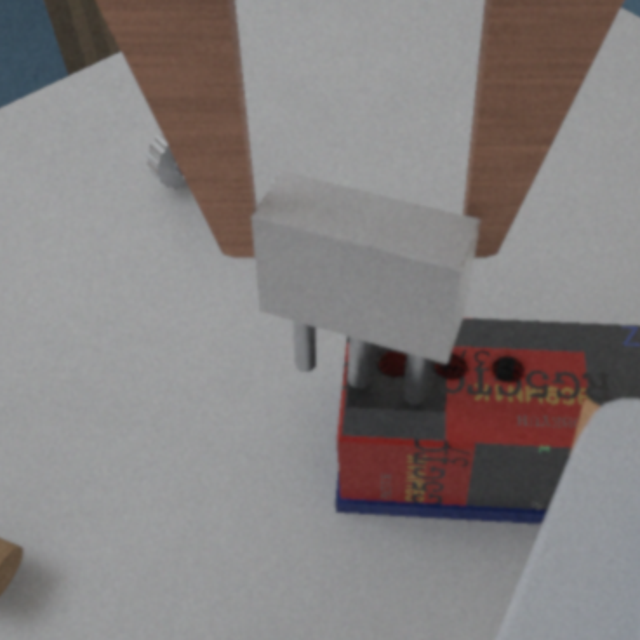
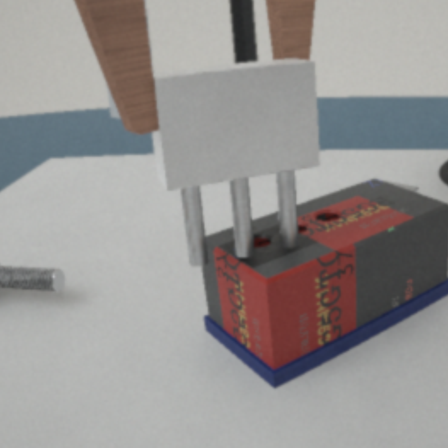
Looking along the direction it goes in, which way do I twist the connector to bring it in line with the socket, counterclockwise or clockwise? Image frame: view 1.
Twist it 15° counterclockwise.

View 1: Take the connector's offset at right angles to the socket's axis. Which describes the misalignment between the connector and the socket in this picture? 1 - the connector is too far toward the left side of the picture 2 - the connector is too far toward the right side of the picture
1

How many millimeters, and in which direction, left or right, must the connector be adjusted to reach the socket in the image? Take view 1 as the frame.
19.3 mm, right

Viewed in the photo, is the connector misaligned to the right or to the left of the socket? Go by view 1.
Left

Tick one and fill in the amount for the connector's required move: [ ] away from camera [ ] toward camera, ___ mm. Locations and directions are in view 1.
Away from camera, 5.0 mm

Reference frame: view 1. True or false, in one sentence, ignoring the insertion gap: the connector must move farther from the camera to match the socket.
True, it must move farther from the camera.

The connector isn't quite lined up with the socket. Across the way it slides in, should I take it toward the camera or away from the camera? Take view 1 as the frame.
away

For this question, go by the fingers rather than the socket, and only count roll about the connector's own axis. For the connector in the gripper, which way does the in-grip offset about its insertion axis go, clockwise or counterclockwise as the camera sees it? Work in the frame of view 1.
clockwise

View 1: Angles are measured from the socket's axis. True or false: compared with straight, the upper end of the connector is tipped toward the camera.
False

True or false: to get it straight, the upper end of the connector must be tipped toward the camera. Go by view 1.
True

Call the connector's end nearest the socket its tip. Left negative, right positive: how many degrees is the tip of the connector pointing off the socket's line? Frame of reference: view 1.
-3°

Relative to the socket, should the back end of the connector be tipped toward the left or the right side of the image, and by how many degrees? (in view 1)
Toward the left side, 3 degrees

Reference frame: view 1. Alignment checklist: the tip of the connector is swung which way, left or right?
left
